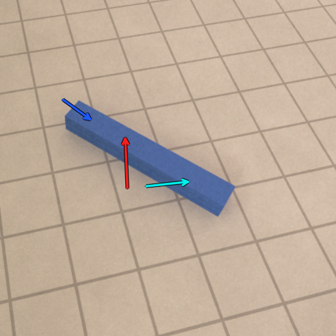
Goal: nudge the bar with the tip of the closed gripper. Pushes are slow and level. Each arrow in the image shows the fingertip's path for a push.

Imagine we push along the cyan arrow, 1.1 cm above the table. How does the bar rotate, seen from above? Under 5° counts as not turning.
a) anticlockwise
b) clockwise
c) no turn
a
